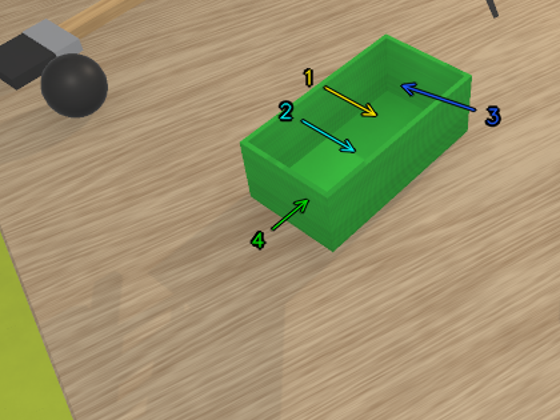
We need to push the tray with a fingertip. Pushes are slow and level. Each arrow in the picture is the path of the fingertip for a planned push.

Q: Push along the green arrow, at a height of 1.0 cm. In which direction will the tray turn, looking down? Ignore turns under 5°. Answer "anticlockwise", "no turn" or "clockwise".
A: no turn
